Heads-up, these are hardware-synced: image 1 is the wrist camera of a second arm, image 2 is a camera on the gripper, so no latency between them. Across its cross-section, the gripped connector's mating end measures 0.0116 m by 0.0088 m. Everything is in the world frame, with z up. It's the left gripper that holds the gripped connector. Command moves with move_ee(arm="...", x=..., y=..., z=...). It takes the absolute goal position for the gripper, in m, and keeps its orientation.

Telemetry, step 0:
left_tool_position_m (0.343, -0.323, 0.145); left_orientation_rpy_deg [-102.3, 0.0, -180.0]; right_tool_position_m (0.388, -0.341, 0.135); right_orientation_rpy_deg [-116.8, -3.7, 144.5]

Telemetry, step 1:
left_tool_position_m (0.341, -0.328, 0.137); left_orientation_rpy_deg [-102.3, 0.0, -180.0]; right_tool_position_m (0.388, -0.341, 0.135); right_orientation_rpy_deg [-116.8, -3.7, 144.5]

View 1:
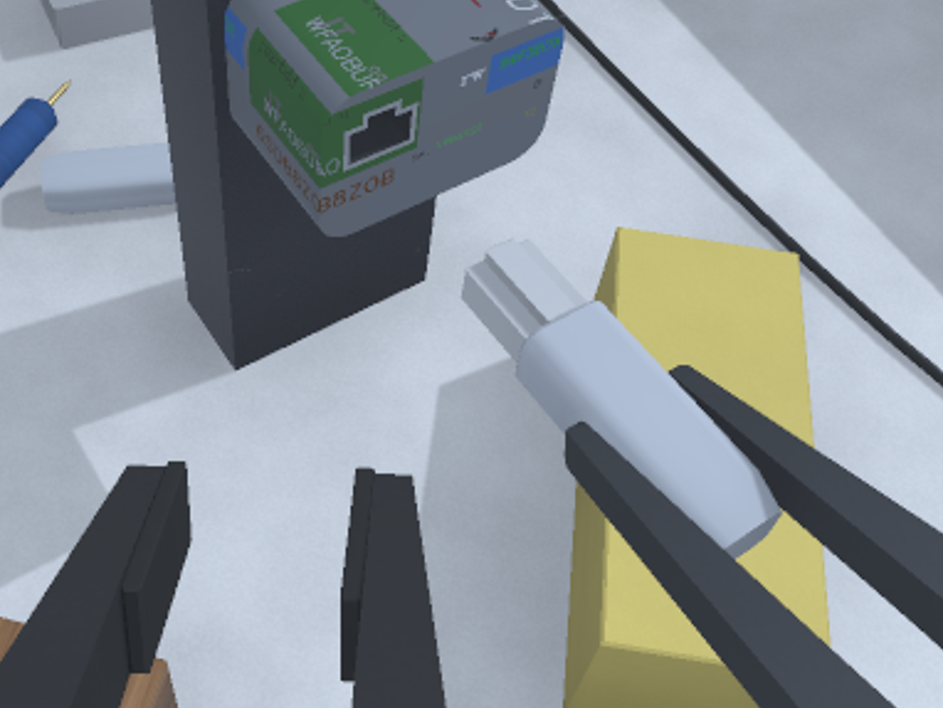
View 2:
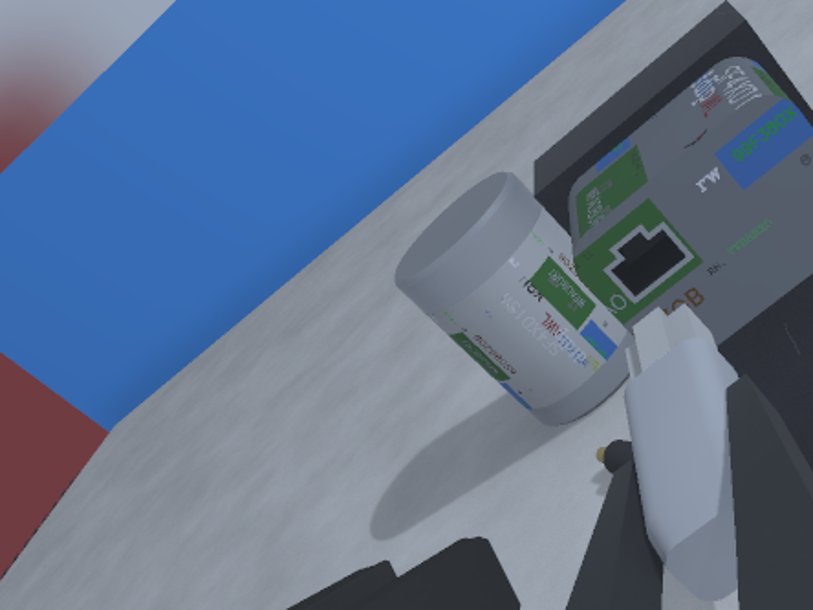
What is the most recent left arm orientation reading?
[-102.3, 0.0, -180.0]
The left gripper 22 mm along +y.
move_ee(arm="left", x=0.341, y=-0.306, z=0.137)
